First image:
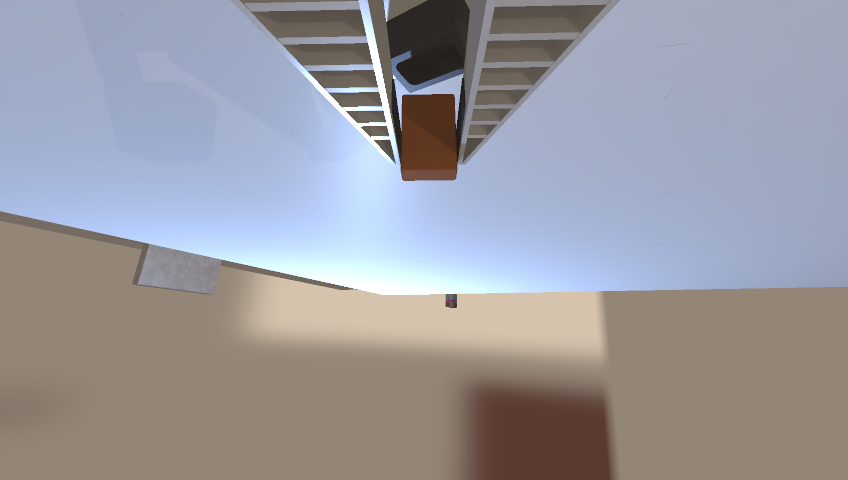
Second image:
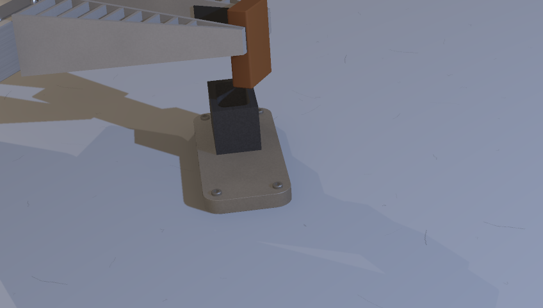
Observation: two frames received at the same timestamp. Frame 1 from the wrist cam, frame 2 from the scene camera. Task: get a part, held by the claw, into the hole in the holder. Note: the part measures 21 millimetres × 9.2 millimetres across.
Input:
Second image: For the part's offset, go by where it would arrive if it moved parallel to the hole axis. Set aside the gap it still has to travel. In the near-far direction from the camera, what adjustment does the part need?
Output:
Move it farther from the camera.
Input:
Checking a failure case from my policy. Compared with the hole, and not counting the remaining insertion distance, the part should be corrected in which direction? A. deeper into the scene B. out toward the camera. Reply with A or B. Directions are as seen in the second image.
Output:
A
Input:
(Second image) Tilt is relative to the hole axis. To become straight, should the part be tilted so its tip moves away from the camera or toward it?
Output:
It should be tilted so its tip moves away from the camera.
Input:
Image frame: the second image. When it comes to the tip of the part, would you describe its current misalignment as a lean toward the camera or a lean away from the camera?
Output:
Toward
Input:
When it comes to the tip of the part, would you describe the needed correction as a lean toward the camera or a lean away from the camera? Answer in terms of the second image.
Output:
Away
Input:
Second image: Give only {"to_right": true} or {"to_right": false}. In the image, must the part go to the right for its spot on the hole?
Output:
{"to_right": false}
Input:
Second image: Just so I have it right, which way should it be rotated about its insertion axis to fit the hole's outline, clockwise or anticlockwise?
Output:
Anticlockwise
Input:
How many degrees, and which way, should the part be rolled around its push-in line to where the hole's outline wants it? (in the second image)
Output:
30° counterclockwise.
